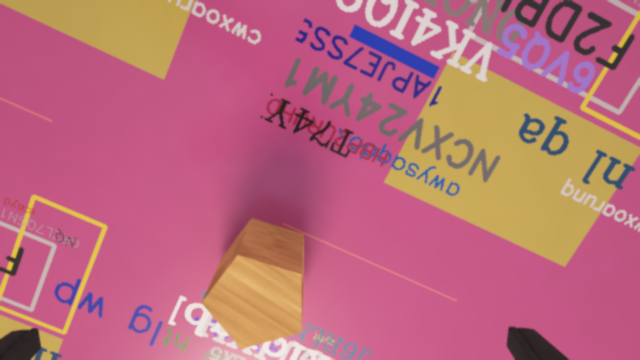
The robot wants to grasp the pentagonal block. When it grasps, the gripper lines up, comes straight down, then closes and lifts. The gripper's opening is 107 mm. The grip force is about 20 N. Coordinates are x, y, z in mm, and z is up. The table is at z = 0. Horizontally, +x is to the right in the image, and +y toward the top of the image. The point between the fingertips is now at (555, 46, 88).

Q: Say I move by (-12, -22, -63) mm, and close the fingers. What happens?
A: It's held firmly, and lifts cleanly.
